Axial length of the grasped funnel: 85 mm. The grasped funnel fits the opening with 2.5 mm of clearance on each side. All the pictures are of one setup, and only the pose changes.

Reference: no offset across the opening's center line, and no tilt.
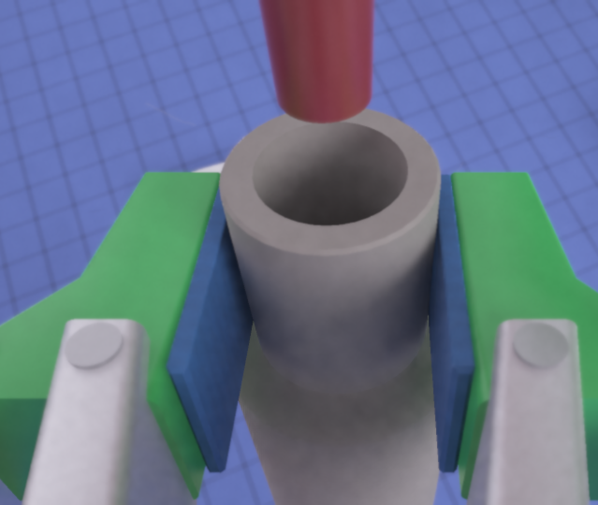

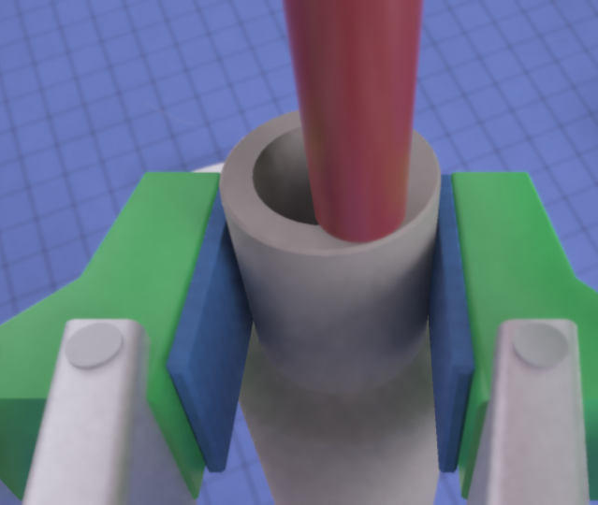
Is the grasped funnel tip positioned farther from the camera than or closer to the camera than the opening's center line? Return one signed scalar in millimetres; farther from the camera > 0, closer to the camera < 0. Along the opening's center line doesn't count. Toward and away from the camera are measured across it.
-6.2
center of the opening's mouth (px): (330, 169)
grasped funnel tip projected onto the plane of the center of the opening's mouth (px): (360, 210)

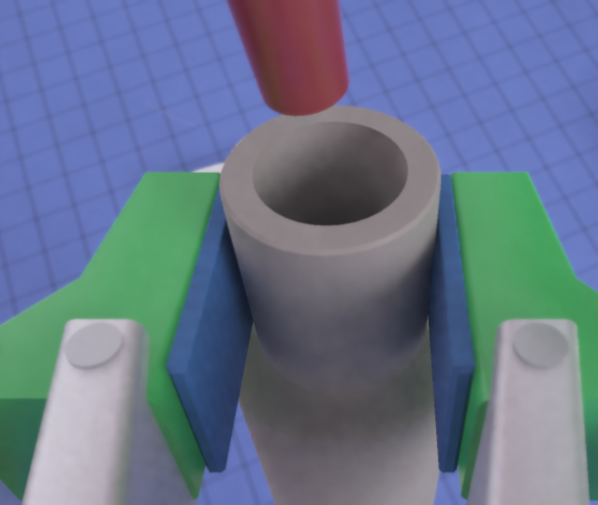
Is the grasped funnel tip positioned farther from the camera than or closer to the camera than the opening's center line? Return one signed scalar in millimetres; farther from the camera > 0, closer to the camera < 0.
4.2
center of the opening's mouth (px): (330, 169)
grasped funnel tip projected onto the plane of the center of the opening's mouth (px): (311, 145)

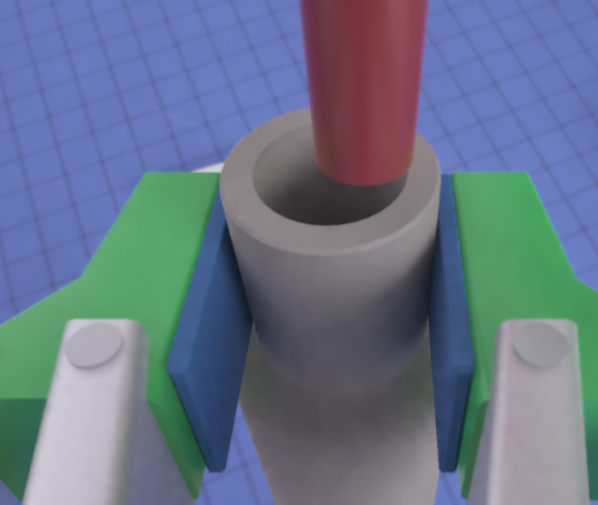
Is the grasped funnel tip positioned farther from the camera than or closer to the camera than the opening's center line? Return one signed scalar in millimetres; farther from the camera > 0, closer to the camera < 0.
-5.8
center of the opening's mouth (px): (330, 169)
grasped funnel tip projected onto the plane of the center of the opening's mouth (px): (365, 207)

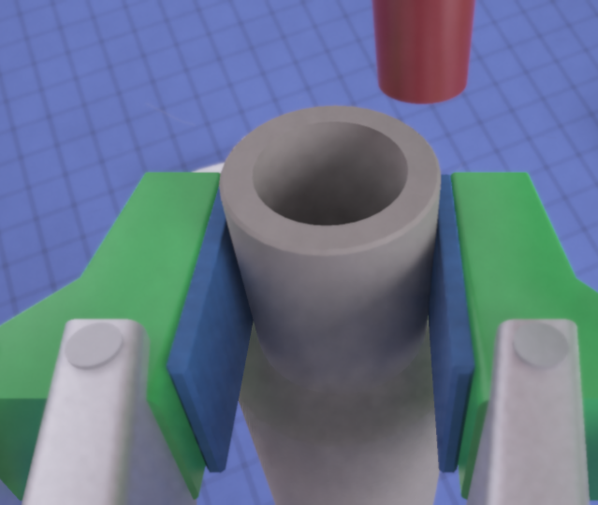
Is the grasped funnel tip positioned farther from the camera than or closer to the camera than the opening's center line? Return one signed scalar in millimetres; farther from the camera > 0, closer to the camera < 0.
4.3
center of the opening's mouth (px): (330, 169)
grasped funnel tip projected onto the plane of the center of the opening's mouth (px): (418, 142)

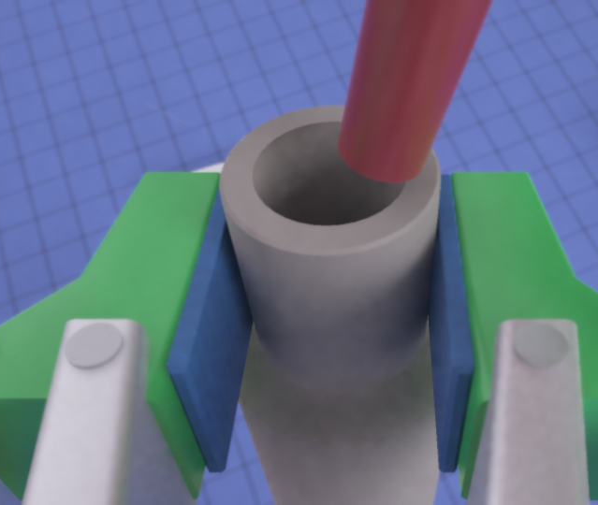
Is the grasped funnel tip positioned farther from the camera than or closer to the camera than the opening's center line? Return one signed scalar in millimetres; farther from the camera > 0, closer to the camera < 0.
-1.4
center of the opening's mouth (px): (330, 169)
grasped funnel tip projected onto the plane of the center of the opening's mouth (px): (381, 176)

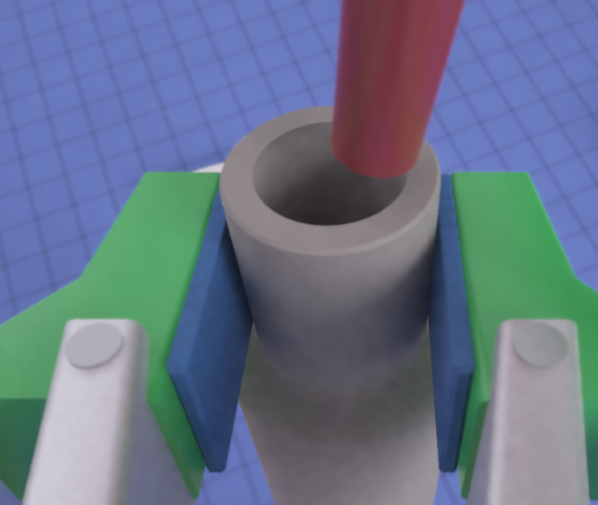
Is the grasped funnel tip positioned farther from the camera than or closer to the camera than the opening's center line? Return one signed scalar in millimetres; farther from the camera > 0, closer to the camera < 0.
-0.8
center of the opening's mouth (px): (330, 169)
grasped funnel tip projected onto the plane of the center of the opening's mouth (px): (375, 172)

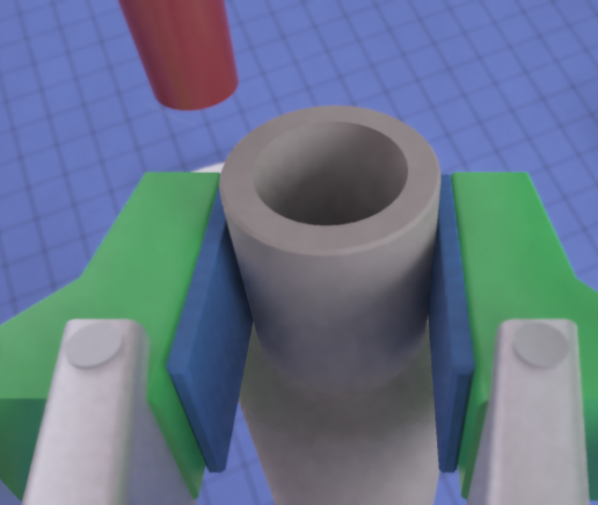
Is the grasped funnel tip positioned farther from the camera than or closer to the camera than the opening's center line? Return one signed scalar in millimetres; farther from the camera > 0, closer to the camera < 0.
10.1
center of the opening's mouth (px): (330, 169)
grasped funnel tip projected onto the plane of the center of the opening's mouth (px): (207, 126)
